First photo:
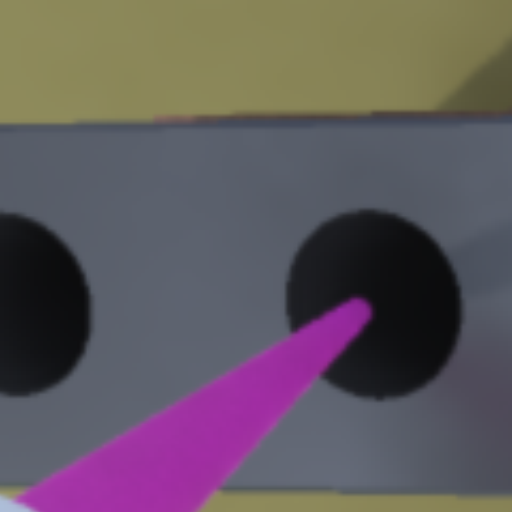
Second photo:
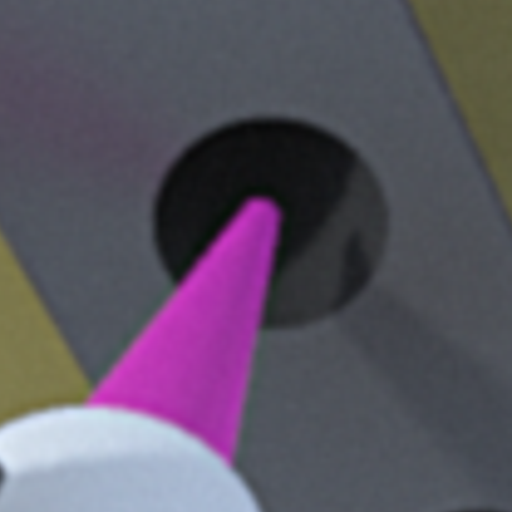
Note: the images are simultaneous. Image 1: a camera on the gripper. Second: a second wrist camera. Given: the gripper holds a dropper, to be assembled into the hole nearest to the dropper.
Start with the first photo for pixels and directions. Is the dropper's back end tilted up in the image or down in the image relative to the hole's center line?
down

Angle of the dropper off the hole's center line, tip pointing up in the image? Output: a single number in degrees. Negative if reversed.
16
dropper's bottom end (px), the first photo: (359, 310)
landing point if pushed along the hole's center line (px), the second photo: (260, 213)
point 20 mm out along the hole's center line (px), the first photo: (268, 323)
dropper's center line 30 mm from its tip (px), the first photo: (185, 453)
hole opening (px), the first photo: (373, 305)
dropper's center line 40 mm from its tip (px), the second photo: (156, 440)
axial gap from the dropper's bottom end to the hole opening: 0.05 cm

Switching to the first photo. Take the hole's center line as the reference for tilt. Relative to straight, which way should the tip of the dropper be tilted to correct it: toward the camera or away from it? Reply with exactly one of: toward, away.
away

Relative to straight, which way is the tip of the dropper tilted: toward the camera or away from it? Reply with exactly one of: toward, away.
toward
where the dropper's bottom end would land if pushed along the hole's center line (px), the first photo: (361, 310)
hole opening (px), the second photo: (272, 224)
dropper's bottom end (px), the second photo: (261, 215)
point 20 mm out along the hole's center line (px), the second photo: (320, 312)

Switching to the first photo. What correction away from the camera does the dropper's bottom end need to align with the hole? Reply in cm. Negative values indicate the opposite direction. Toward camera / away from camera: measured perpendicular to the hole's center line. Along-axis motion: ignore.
-0.12

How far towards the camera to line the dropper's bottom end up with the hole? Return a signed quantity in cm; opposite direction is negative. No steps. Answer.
0.12

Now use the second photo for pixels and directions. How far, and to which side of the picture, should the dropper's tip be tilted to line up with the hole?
17° to the left

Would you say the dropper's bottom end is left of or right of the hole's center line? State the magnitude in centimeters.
left, 0.04 cm
